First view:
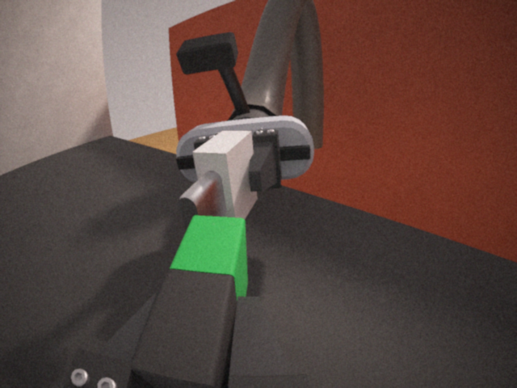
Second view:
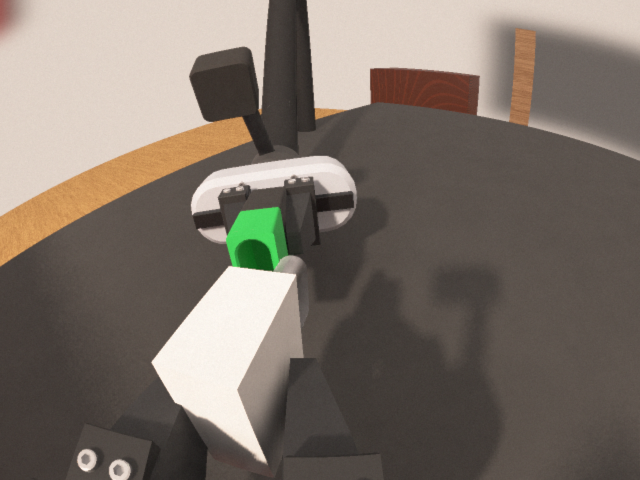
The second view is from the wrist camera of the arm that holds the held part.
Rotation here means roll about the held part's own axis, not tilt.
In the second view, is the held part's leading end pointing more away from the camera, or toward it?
Away
